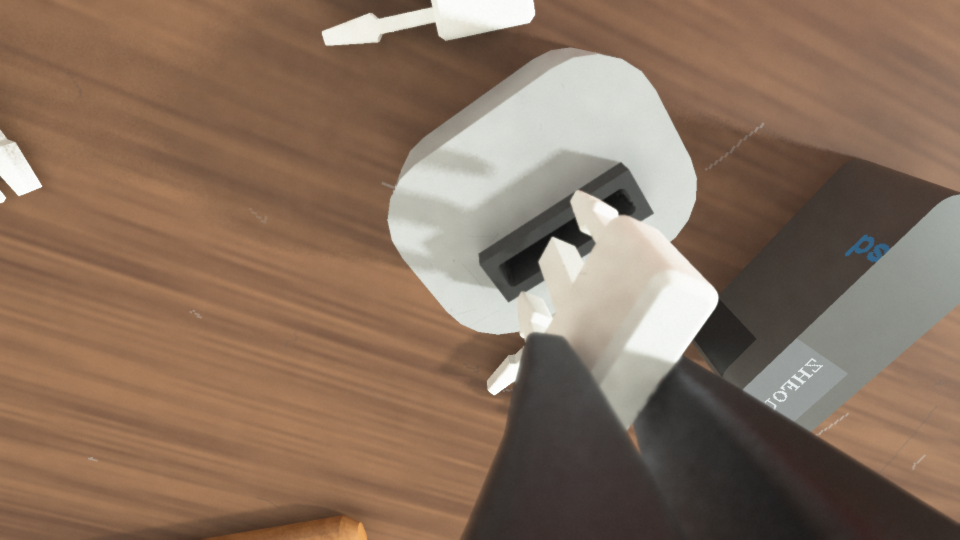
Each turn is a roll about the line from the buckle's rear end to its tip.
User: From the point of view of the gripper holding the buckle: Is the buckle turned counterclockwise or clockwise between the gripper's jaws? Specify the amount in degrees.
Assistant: Clockwise, 13.3 deg
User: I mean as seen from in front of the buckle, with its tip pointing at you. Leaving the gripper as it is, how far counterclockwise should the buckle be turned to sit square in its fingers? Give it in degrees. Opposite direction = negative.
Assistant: -13.3
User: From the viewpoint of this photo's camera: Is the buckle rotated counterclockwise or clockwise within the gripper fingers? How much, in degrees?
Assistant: Clockwise, 13.3 deg
